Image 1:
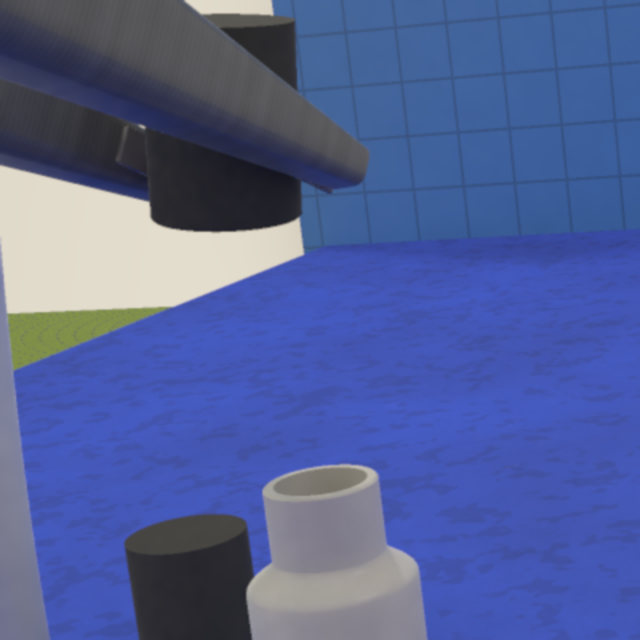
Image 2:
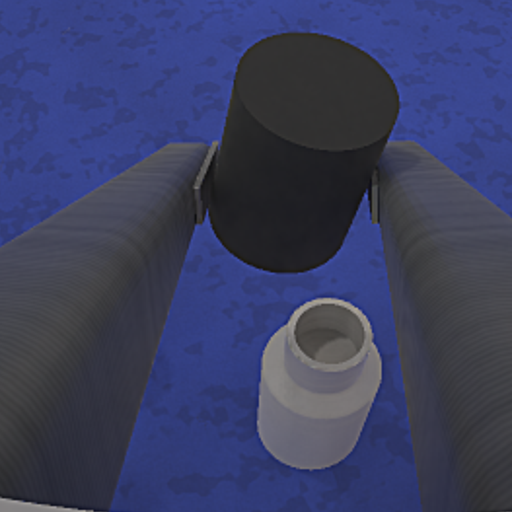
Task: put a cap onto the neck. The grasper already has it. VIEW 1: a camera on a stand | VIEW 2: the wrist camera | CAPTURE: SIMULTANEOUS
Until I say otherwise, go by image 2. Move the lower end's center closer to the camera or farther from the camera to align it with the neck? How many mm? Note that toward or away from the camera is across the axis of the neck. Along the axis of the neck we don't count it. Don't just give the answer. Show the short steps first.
Image 2: lower end at (278, 215), neck at (329, 333)
Image 1: lower end at (227, 216), neck at (320, 481)
Let g be the gap along the axis, d the offset away from image 2's camera, and s the offset to the right in image 2
s ≈ -10.6 mm
In image 2 it looks 14.4 mm out along the axis: 0.48 g + 0.87 d + 0.07 s = 14.4
In image 1 it looks 35.7 mm out along the axis: 0.96 g + 0.15 d - 0.23 s = 35.7
Solving: g = 34.9 mm, d = -1.9 mm
Final answer: 1.9 mm farther
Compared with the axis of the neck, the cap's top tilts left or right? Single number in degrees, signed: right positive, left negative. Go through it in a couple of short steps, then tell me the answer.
Lower end at (278, 215)
20 mm back along its center line: (309, 117)
If it were straight, that would be at (287, 115)
The difference has a component of 22.1 px right
At about 8.39 px/mm, that's 22.1 / 8.39 = 2.6 mm
Its top leans asin(2.6 / 20) = 7° that way, so its lower end points left
Final answer: +7
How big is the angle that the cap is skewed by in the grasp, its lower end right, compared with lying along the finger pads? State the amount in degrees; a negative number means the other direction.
-14
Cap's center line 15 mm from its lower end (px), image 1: (221, 101)
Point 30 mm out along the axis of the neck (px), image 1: (291, 254)
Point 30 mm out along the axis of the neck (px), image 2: (351, 236)
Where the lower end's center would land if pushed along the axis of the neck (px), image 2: (267, 333)
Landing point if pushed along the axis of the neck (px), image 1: (262, 473)
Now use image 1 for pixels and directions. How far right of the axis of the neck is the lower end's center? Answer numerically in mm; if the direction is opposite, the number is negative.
-7.4
